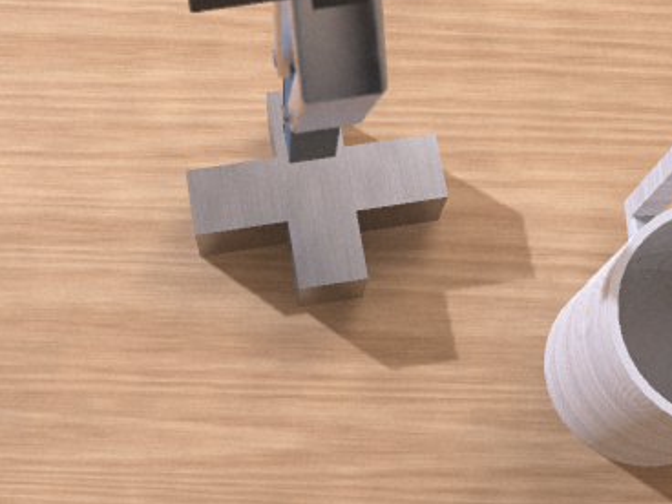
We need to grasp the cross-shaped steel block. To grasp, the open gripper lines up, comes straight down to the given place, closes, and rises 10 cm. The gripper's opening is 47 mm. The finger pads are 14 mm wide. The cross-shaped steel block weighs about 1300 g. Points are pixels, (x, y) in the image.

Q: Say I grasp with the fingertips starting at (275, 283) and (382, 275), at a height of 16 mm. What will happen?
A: It swings in the fingers, since they grip too far from its center of mass.
